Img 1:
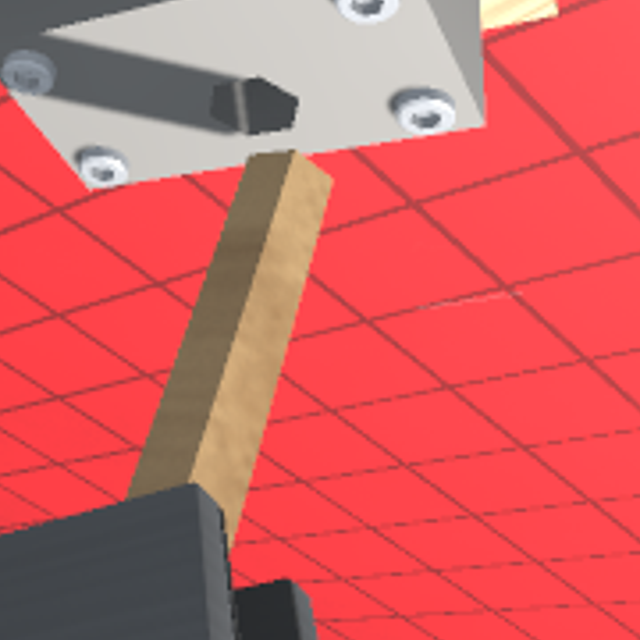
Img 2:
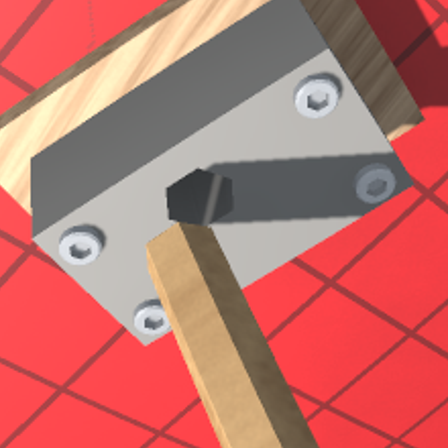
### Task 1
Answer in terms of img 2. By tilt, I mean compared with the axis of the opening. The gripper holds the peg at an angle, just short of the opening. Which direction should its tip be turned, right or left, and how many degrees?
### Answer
Right, 8 degrees
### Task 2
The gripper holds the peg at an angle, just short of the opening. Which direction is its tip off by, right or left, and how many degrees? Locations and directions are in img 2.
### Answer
Left, 8 degrees
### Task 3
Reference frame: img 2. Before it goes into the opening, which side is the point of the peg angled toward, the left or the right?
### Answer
It's angled toward the left.
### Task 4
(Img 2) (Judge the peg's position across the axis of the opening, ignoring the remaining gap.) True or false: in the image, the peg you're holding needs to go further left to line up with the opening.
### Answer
False
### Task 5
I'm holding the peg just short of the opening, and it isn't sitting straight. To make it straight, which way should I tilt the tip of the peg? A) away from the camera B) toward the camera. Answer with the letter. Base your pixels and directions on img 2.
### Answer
A
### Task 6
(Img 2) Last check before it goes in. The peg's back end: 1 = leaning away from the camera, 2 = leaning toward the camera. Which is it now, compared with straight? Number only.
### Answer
1
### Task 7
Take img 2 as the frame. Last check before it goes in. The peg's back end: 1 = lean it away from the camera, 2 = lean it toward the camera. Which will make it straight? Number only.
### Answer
2
